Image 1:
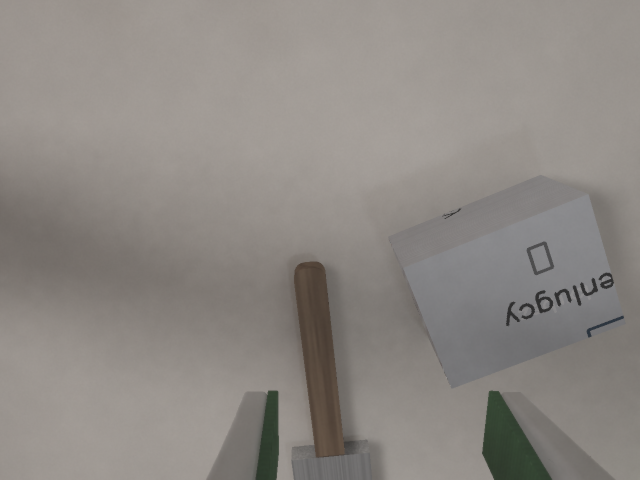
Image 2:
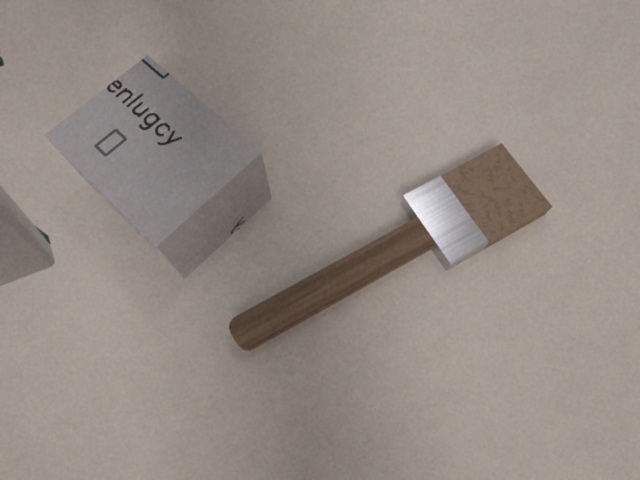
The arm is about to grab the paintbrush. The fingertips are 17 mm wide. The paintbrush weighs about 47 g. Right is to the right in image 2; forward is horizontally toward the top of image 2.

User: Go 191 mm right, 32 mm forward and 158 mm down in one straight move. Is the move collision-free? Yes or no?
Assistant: Yes
